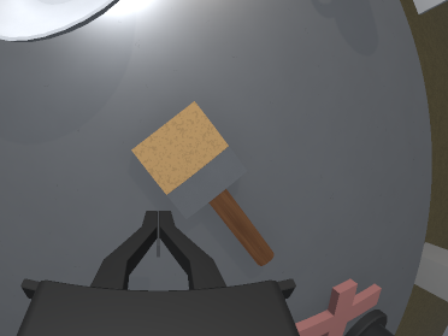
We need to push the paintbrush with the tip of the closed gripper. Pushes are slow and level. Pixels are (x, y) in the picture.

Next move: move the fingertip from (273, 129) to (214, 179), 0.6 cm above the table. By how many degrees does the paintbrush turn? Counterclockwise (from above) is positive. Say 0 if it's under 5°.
0
